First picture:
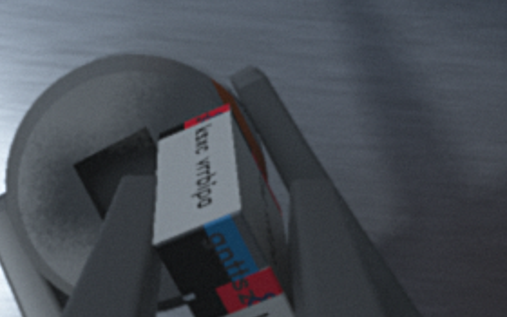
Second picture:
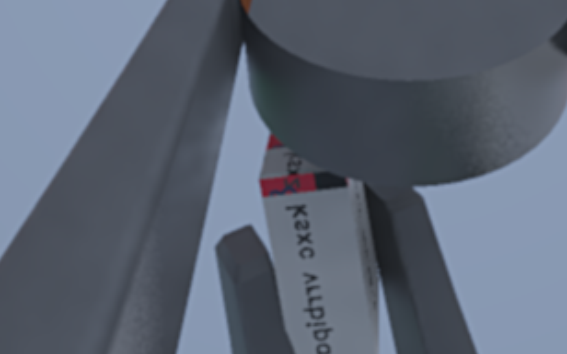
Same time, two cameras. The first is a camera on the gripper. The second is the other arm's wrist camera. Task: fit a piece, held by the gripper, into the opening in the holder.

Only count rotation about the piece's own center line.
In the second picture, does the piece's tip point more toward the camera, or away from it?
toward

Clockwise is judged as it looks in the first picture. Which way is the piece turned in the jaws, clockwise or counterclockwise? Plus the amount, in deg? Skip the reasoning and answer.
25° counterclockwise

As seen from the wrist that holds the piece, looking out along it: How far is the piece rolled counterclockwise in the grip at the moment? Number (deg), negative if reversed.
25
